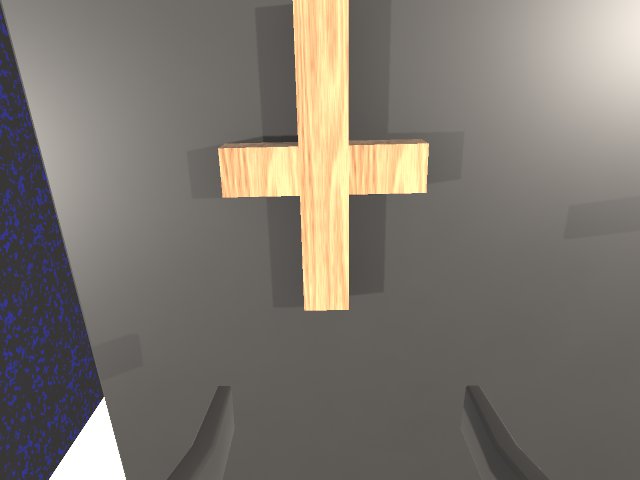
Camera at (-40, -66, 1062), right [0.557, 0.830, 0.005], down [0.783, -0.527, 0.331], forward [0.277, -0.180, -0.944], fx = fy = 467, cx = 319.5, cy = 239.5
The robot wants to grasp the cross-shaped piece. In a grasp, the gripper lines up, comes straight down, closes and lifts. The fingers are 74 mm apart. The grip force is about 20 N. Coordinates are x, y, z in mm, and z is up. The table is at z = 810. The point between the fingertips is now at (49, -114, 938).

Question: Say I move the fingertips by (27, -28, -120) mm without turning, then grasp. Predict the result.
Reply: The fingers miss it, and close on air.

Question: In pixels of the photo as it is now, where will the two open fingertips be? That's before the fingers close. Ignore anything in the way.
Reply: (257, 325) and (383, 325)

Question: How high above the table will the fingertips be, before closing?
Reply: 8 mm
